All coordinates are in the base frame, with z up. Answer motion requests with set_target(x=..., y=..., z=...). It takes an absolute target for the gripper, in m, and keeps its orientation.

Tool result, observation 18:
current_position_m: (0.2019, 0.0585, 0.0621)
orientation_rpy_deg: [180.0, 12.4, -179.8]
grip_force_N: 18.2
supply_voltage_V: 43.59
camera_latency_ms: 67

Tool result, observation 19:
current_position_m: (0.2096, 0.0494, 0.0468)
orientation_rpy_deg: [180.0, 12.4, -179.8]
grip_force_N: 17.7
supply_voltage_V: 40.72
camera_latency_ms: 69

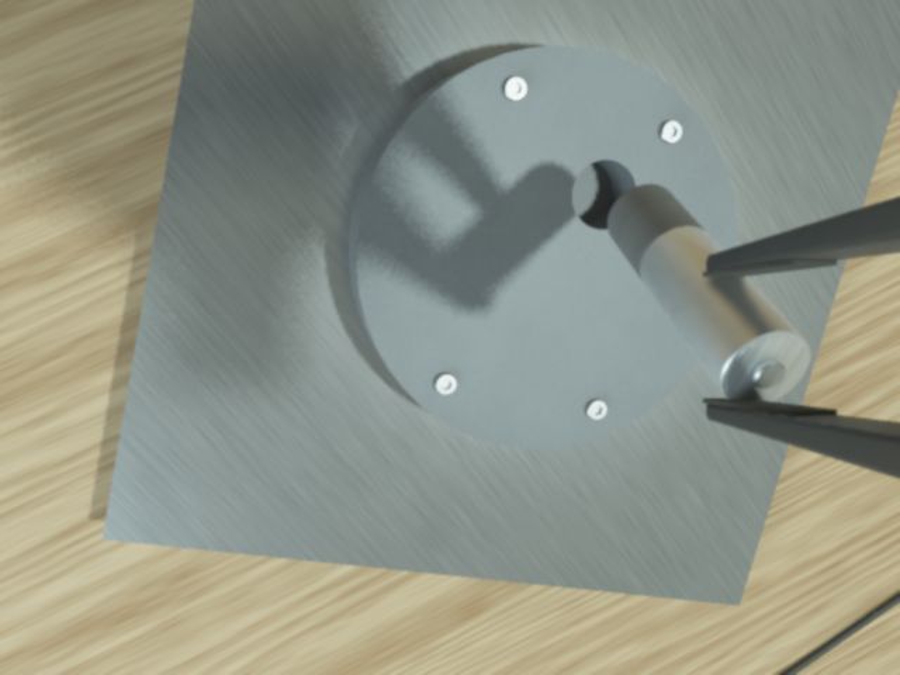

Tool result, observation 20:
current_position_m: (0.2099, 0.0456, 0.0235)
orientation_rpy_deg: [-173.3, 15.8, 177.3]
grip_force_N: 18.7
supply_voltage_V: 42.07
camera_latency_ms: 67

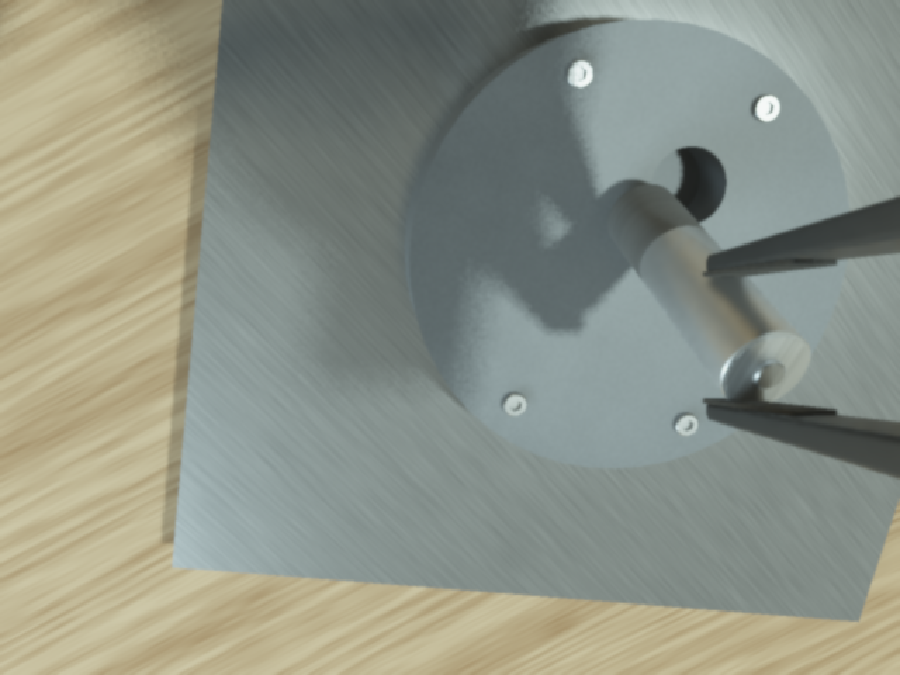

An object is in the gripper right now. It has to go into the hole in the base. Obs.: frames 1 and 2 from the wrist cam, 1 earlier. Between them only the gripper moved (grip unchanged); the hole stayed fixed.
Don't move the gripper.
set_target(x=0.2099, y=0.0456, z=0.0235)
